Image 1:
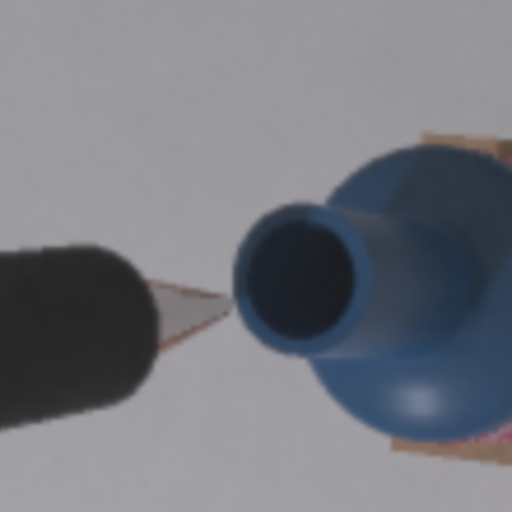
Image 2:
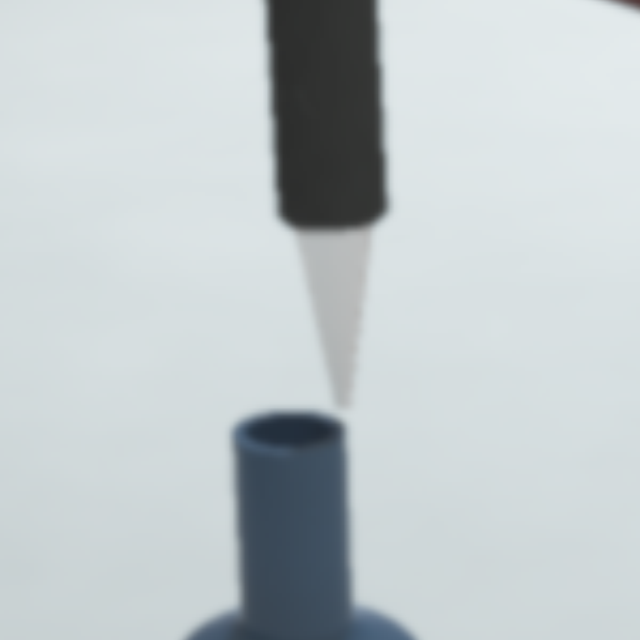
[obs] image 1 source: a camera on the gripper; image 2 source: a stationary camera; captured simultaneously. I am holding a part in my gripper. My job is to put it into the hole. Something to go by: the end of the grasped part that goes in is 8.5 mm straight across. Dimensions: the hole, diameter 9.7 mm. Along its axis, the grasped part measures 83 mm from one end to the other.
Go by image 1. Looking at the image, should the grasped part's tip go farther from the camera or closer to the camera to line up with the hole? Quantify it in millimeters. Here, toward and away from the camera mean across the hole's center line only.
6.1 mm closer
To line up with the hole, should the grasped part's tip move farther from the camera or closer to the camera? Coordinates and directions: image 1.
Closer
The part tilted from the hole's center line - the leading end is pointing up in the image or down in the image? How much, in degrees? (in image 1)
6.3° up
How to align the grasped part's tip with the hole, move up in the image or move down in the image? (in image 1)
Up
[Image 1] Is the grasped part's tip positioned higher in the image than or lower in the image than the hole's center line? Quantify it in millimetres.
2.6 mm lower
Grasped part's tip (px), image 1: (224, 305)
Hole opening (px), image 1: (300, 279)
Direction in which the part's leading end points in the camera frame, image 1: [0.38, -0.11, 0.92]
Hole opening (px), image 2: (289, 430)
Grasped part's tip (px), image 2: (342, 407)
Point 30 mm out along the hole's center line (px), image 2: (277, 160)
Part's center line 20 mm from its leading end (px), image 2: (333, 225)
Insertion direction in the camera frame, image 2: [0.06, 0.96, 0.27]
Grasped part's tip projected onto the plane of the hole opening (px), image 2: (343, 417)
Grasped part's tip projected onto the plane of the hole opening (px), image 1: (230, 306)
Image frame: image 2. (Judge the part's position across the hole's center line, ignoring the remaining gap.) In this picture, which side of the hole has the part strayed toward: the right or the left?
It has strayed toward the right.
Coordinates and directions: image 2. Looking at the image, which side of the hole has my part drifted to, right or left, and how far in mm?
Right, 5.8 mm
